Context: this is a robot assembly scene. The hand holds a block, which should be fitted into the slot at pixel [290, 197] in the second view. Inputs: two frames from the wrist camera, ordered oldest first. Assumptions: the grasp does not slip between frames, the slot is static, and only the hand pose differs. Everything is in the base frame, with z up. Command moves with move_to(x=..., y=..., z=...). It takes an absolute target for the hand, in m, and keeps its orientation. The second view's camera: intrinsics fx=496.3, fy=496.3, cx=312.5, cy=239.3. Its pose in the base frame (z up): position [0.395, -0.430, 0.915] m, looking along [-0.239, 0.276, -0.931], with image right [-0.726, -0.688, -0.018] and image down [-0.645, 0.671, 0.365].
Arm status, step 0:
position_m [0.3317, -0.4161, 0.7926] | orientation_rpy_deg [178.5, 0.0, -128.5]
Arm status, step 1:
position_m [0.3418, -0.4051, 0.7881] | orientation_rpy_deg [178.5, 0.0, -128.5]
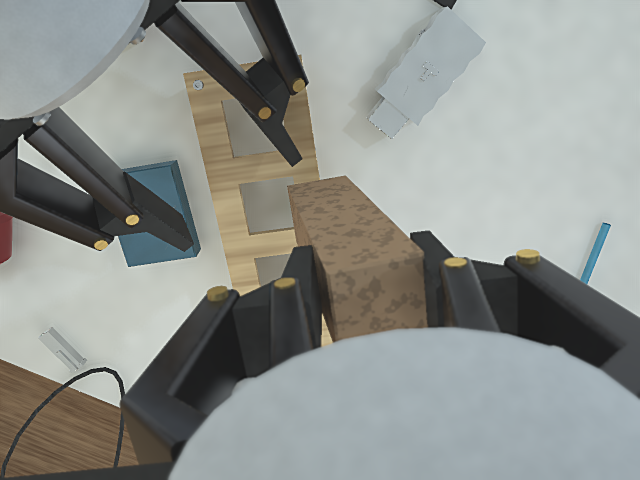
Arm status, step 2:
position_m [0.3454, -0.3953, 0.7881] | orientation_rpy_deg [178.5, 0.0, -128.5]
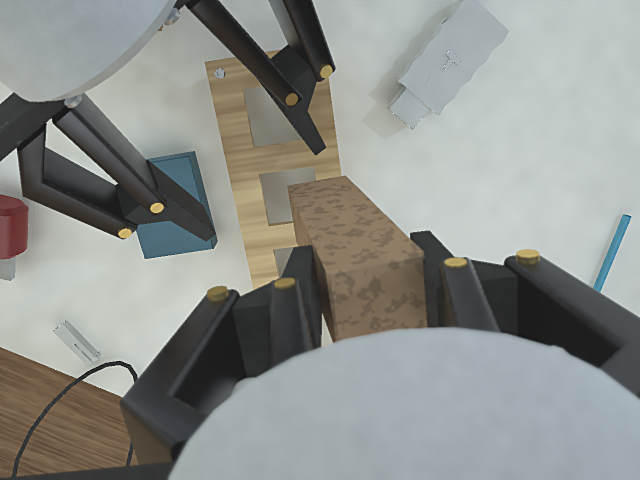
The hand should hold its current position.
move_to(x=0.3454, y=-0.3953, z=0.7881)

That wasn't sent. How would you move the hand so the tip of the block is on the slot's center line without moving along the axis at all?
move_to(x=0.3535, y=-0.3841, z=0.7881)

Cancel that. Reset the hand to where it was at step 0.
move_to(x=0.3317, y=-0.4161, z=0.7926)
